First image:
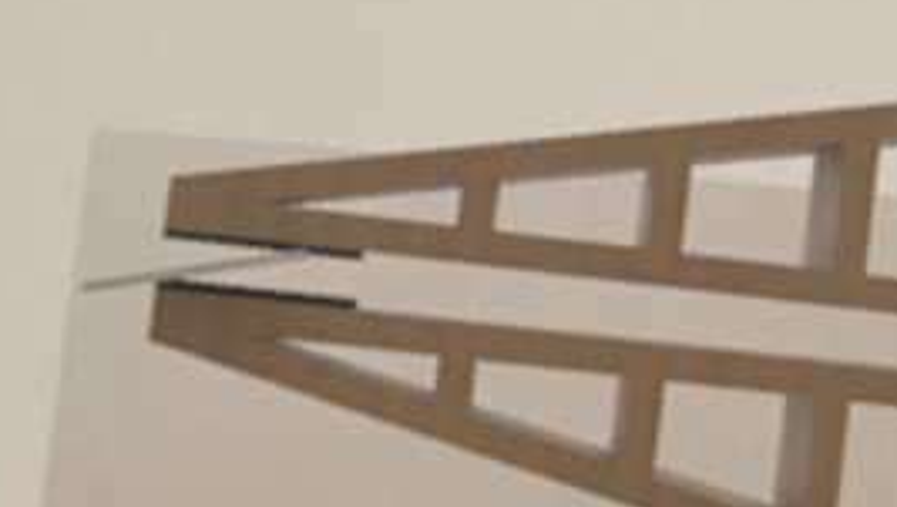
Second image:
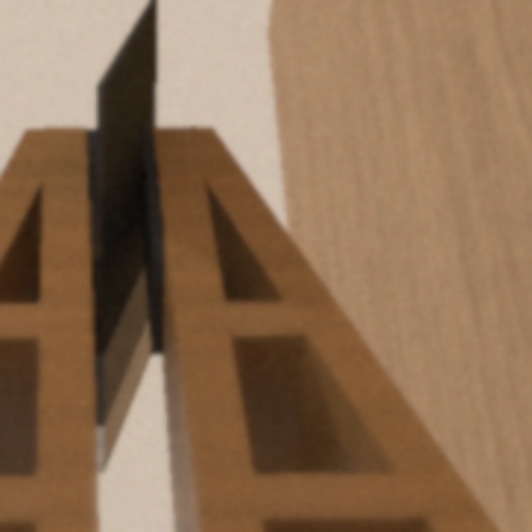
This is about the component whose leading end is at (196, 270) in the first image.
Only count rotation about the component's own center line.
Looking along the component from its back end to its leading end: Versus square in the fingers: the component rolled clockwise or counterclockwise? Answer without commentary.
clockwise
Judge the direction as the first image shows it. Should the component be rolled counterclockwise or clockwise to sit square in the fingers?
clockwise
